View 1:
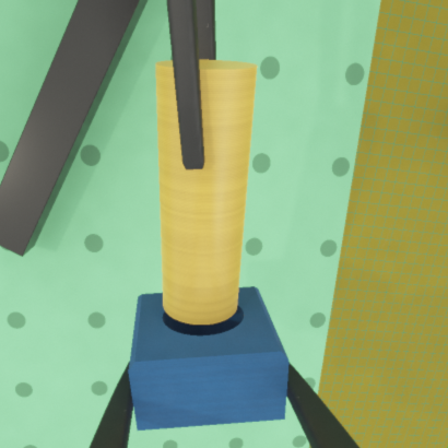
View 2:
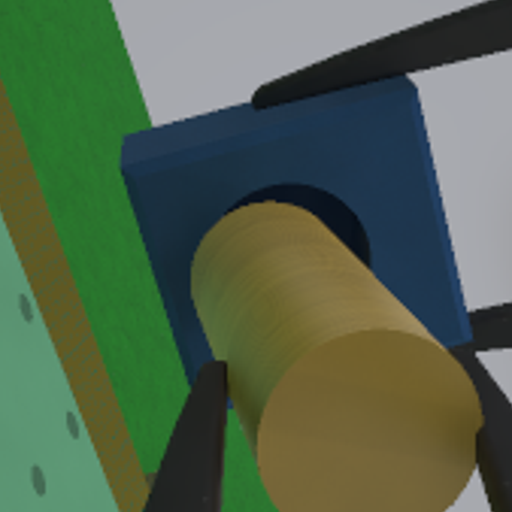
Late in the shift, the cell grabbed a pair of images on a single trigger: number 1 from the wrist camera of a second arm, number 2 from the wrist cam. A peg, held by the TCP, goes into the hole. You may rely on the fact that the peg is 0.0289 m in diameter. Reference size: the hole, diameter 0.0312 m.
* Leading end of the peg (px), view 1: (200, 303)
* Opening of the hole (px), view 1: (203, 314)
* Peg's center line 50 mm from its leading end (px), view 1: (203, 172)
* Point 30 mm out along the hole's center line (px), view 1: (199, 239)
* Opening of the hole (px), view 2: (288, 263)
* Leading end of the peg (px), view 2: (268, 278)
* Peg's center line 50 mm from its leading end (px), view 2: (322, 363)
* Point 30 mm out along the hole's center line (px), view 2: (306, 322)
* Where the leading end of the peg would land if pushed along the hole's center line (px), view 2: (267, 273)
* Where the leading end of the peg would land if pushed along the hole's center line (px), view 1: (200, 309)
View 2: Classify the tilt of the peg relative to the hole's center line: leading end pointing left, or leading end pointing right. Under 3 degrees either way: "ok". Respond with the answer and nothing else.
Left
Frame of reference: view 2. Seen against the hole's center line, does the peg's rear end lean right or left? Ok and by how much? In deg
Right, 6 degrees
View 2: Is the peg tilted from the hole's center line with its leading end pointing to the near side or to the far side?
Far side
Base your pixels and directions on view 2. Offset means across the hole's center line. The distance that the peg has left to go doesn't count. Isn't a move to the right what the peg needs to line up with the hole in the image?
Yes
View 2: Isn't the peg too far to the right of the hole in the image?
No
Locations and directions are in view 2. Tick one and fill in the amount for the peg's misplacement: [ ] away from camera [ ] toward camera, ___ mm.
Away from camera, 0.7 mm
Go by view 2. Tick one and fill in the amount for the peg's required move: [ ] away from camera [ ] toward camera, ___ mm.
Toward camera, 0.7 mm
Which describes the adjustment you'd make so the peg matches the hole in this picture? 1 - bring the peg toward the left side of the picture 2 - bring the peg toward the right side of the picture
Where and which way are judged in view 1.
2
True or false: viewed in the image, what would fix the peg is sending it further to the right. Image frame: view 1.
True
